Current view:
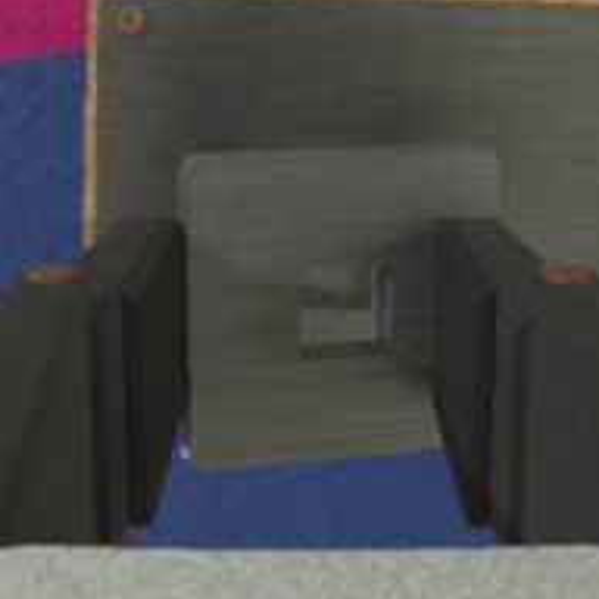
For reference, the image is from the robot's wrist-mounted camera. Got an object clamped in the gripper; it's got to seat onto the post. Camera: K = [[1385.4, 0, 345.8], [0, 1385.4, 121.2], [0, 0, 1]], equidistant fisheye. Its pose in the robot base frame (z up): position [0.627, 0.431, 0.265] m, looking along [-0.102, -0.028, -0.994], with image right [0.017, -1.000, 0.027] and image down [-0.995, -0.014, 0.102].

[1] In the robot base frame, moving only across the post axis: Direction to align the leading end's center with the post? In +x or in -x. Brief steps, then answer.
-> Move right ≈ 0.1 mm, along [0.02, -1.00, 0.00]
Move down in the image ≈ -1.4 mm, along [-1.00, -0.02, 0.00]
x: 0.1 × 0.02 + -1.4 × -1.0 = 1.4 mm
So: +x
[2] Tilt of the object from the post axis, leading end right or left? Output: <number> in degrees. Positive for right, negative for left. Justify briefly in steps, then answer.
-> Leading end at (333, 298)
10 mm back along its center line: (354, 323)
If it were straight, that would be at (334, 317)
The difference has a component of 20.4 px right
At about 8.49 px/mm, that's 20.4 / 8.49 = 2.4 mm
Its back end leans asin(2.4 / 10) = 14° that way, so its leading end points left
So: -14
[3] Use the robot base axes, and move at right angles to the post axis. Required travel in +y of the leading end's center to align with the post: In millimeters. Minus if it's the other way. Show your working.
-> Move right ≈ 0.1 mm, along [0.02, -1.00, 0.00]
Move down in the image ≈ -1.4 mm, along [-1.00, -0.02, 0.00]
y: 0.1 × -1.0 + -1.4 × -0.02 = -0.1 mm
So: -0.1
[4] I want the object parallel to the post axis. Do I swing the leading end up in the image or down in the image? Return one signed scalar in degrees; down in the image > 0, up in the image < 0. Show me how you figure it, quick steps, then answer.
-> Leading end at (333, 298)
10 mm back along its center line: (354, 323)
If it were straight, that would be at (334, 317)
The difference has a component of 6.3 px down in the image
At about 8.21 px/mm, that's 6.3 / 8.21 = 0.8 mm
Its back end leans asin(0.8 / 10) = 5° that way, so its leading end points up in the image
So: +5
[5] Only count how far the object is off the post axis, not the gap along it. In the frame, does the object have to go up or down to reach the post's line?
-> It has to go up in the frame.
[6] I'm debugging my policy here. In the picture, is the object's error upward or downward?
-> Downward
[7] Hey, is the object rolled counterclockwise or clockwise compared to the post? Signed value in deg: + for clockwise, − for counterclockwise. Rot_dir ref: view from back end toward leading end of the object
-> -2
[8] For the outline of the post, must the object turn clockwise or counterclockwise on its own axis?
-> Clockwise
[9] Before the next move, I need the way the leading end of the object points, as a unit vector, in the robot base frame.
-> [0.07, 0.24, -0.97]
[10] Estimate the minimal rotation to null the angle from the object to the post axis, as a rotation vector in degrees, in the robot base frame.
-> [-14, 4, 0]
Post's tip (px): (332, 270)
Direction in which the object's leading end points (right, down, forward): [-0.27, -0.17, 0.95]
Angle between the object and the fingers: 15°
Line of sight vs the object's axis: 23°
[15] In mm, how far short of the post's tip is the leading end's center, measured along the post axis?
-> Can't tell exactly when looking along the axis: about 5 to 24 mm. A side view would help.
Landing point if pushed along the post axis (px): (331, 281)
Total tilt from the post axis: 15°
